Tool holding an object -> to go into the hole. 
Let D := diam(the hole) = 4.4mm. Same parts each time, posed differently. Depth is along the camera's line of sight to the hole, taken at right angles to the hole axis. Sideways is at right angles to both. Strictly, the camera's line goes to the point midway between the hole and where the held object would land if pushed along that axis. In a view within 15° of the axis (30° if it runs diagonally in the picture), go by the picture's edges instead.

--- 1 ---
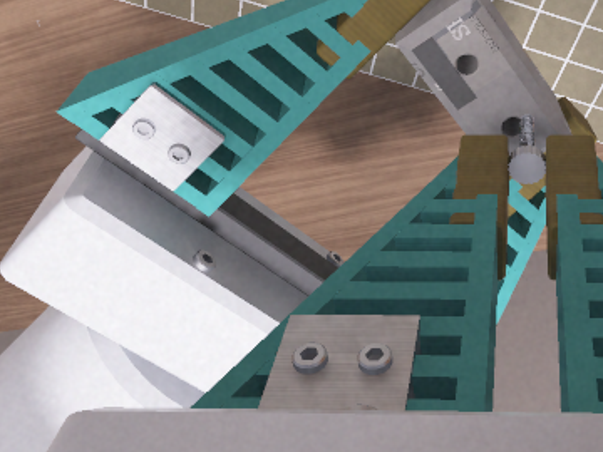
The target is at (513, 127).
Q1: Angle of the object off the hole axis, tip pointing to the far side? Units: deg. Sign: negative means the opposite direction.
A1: -2
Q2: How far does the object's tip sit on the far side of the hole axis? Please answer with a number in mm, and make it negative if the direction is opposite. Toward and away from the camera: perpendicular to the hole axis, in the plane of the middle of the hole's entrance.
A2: -0.8
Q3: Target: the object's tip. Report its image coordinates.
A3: (527, 120)
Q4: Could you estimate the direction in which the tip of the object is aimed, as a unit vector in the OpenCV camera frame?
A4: [0.03, -0.56, 0.83]

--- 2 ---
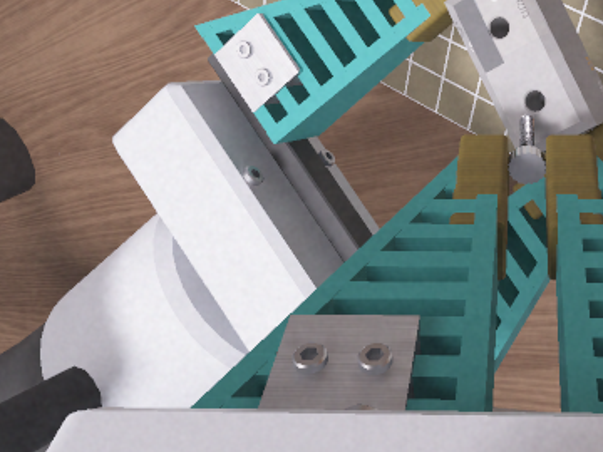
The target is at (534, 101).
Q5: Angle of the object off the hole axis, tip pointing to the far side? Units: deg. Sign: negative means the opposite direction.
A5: 11
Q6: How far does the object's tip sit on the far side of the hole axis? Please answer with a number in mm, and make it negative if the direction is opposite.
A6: 1.9
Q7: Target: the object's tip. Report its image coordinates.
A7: (527, 120)
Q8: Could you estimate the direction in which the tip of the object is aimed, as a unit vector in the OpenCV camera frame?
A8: [0.03, -0.56, 0.83]

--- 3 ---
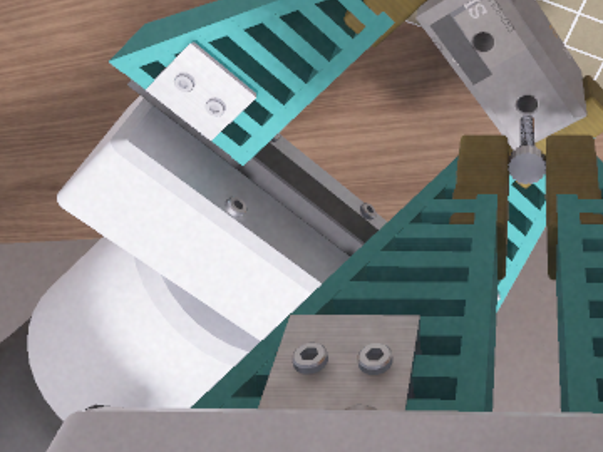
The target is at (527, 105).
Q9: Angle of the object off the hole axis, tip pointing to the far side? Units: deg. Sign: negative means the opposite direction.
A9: 0
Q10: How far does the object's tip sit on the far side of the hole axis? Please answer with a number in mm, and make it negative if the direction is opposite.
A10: 0.0
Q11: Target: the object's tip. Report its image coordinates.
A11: (527, 120)
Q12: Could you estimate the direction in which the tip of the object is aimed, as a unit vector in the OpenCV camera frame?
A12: [0.03, -0.56, 0.83]

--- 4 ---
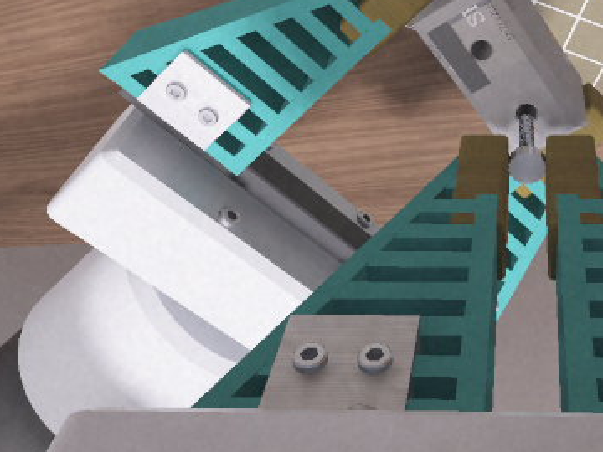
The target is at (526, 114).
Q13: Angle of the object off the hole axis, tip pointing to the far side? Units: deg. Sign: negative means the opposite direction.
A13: 0
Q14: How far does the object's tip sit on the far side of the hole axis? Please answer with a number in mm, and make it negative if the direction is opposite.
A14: 0.1
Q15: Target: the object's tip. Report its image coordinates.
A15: (526, 120)
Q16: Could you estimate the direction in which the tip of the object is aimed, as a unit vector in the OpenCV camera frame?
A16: [0.02, -0.56, 0.82]

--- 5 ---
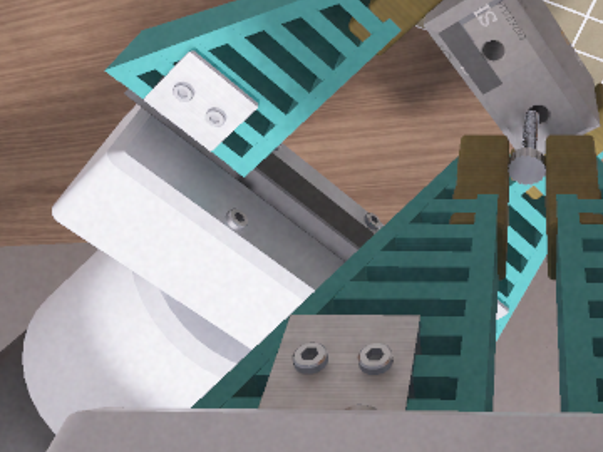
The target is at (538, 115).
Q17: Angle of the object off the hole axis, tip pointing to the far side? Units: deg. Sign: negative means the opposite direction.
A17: -5
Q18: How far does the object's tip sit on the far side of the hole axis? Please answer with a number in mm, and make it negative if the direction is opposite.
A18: -0.1
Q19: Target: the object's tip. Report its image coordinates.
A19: (532, 115)
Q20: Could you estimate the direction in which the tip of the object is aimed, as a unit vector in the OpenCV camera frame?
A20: [0.09, -0.63, 0.77]

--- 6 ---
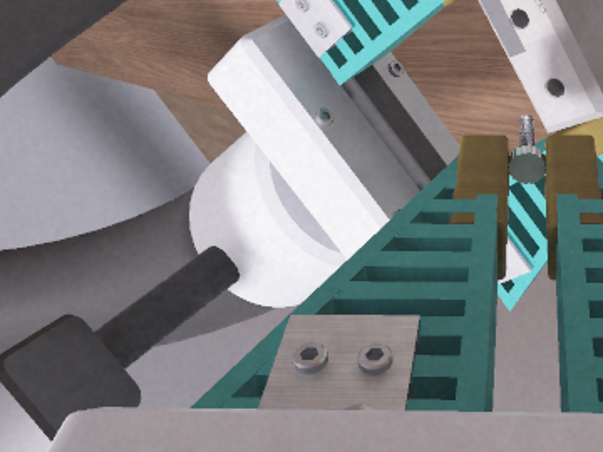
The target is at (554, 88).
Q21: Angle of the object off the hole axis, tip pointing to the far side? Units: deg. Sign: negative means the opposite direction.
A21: 19
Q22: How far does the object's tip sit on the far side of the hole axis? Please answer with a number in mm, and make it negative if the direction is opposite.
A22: -0.7
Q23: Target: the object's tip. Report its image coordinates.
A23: (527, 120)
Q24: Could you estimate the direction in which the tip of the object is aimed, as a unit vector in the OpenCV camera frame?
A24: [0.03, -0.56, 0.83]

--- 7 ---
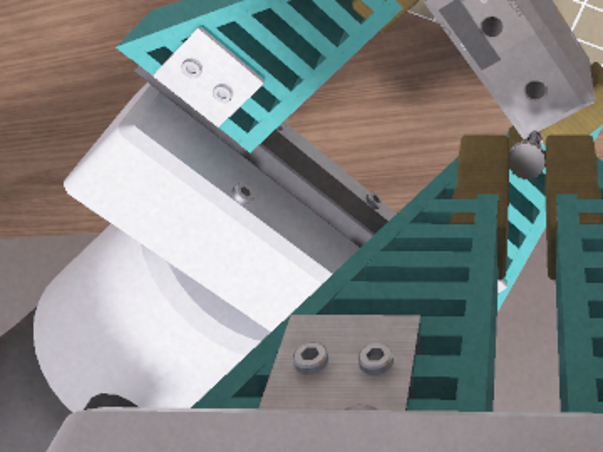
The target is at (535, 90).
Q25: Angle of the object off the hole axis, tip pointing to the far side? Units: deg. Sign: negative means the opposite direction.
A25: 17
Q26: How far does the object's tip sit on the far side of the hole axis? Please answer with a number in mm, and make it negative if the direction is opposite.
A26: 6.6
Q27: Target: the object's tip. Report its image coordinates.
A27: (535, 137)
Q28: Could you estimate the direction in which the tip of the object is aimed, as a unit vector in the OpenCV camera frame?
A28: [0.14, -0.30, 0.94]

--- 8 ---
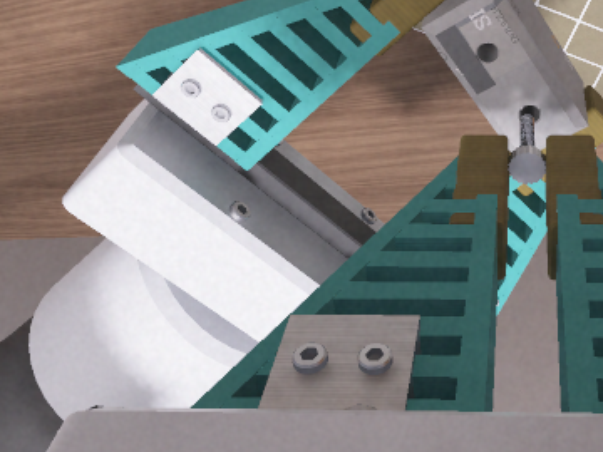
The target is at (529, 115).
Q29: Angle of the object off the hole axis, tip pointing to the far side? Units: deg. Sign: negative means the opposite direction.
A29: 0
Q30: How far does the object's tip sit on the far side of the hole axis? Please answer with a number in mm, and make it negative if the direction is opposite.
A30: -2.9
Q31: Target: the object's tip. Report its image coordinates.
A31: (527, 120)
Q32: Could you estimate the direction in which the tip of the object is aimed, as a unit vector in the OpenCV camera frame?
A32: [0.03, -0.56, 0.83]
